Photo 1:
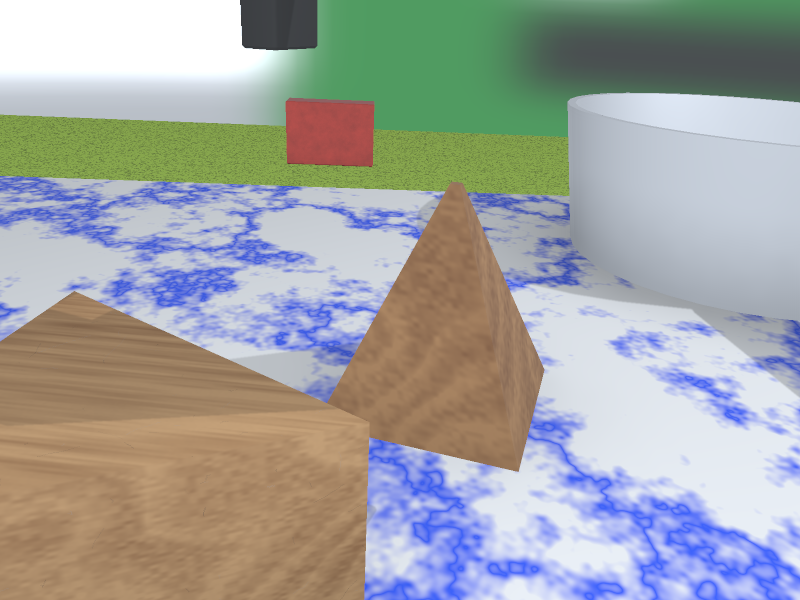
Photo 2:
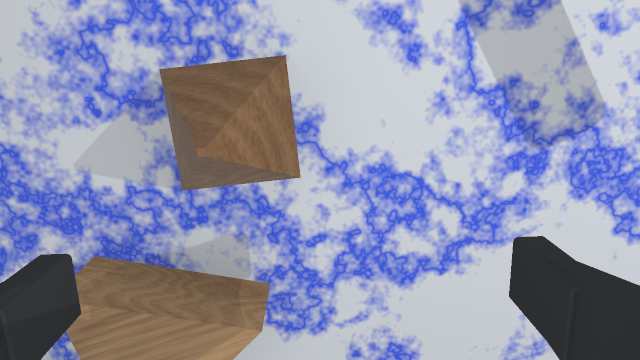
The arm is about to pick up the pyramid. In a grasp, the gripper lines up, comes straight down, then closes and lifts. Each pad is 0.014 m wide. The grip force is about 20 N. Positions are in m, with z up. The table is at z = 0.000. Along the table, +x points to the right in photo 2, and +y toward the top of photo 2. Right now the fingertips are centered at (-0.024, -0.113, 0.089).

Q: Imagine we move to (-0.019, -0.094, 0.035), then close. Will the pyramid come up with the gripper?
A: Yes.

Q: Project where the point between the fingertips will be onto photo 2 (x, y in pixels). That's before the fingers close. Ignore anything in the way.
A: (315, 157)

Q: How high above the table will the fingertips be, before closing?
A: 0.035 m
